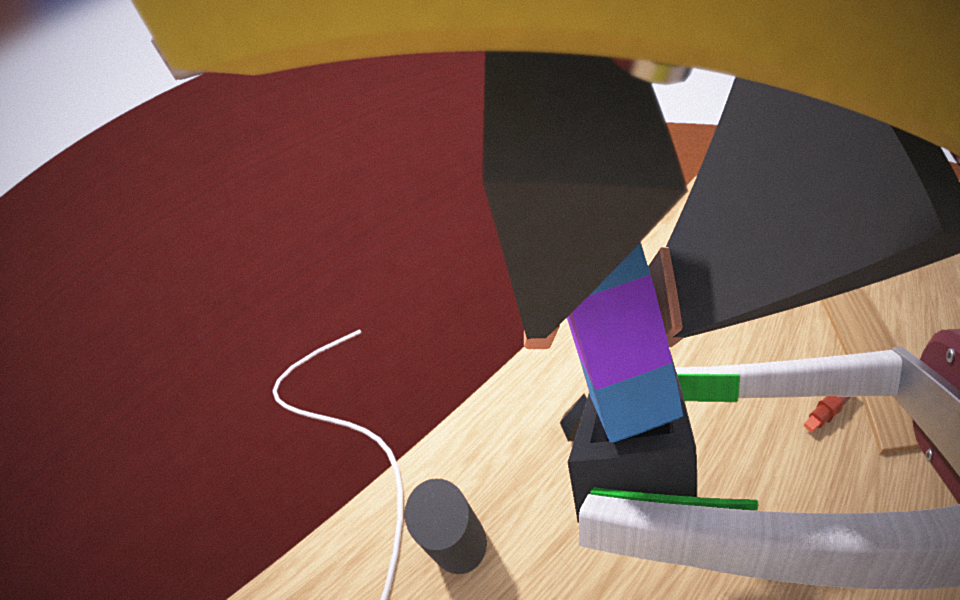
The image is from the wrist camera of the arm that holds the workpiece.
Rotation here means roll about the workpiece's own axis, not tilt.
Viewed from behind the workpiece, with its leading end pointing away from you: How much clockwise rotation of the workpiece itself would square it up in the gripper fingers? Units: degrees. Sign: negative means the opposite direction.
-3
